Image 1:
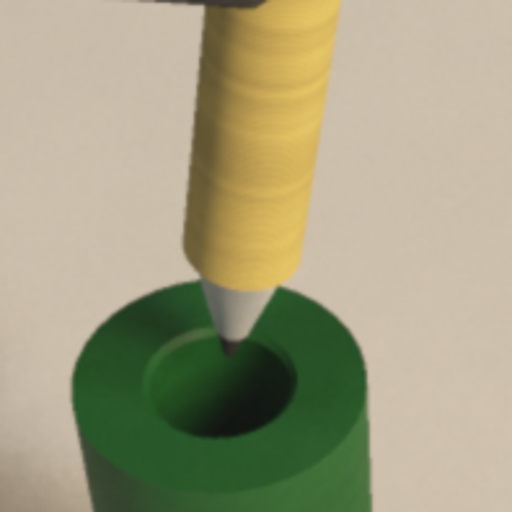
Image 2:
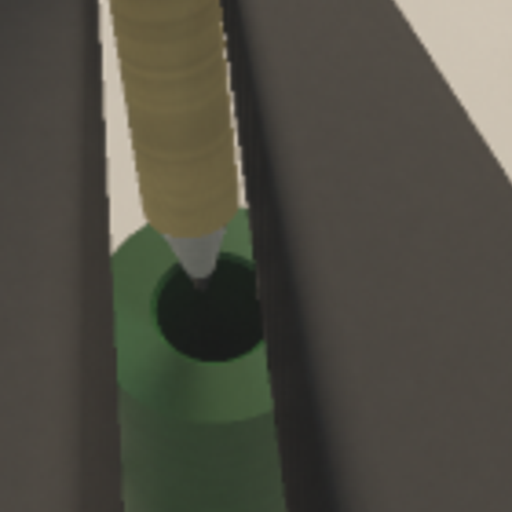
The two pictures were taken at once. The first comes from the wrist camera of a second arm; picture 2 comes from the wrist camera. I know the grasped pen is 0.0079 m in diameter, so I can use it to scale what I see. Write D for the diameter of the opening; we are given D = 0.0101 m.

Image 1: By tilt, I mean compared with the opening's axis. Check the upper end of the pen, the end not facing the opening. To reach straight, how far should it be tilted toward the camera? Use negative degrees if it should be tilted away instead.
-2°
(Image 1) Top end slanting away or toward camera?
toward
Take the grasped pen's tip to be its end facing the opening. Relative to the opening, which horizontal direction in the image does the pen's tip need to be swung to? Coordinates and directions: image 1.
Right
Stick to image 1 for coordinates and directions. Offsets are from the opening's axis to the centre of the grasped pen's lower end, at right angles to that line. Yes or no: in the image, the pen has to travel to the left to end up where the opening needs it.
Yes
